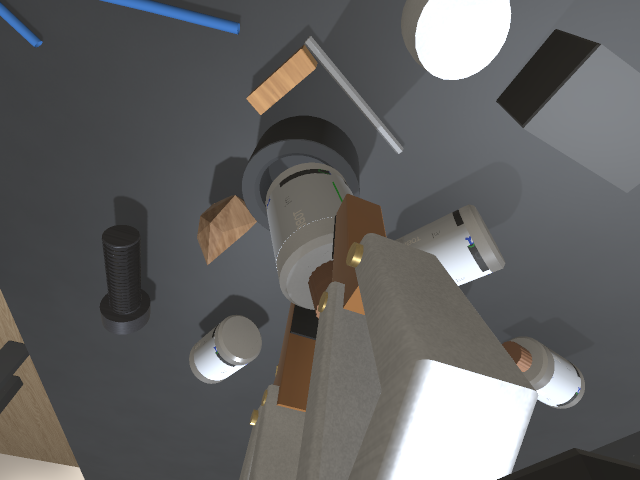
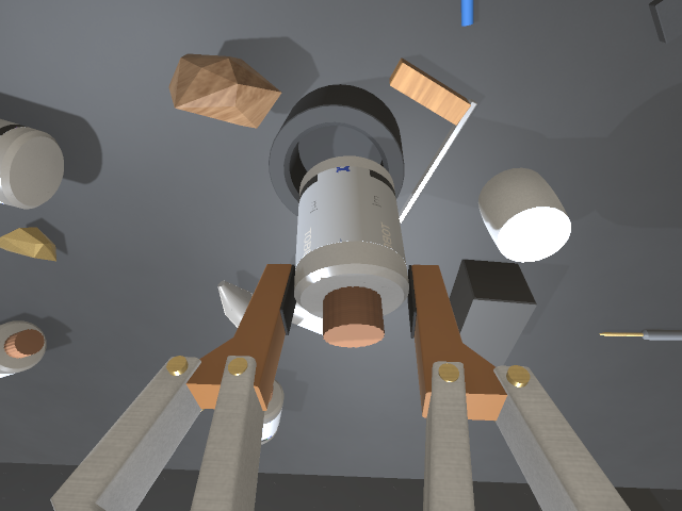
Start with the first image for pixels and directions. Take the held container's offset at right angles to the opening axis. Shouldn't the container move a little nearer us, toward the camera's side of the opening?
No
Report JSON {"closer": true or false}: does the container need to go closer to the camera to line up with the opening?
{"closer": false}
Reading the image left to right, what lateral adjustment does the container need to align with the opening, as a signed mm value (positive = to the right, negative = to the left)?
-3.4 mm
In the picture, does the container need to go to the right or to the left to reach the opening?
It needs to go to the left.
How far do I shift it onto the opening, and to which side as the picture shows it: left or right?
3.4 mm to the left
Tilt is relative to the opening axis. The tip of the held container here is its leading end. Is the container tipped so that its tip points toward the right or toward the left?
Its tip points toward the left.
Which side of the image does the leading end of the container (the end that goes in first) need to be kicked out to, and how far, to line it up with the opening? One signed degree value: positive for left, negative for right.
-17°
